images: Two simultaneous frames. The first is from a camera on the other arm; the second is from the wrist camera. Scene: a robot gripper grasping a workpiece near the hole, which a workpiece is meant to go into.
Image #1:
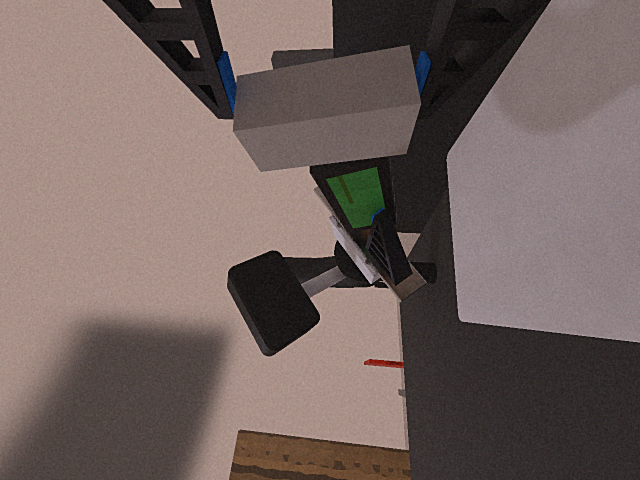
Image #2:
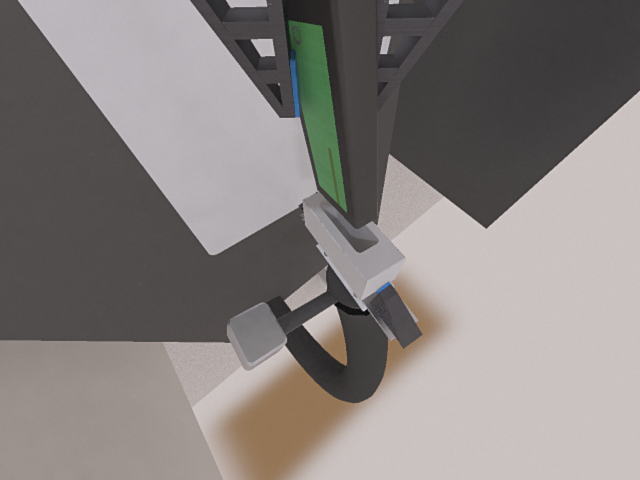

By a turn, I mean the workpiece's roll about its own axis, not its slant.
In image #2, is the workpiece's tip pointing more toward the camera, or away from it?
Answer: away
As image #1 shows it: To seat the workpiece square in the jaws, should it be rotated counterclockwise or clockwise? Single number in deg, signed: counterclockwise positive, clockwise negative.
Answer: +30
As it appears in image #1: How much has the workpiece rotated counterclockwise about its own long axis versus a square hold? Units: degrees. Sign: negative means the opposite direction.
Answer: -30
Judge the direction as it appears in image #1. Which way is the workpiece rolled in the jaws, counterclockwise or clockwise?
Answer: clockwise
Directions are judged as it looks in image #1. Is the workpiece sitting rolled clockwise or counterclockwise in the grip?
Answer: clockwise
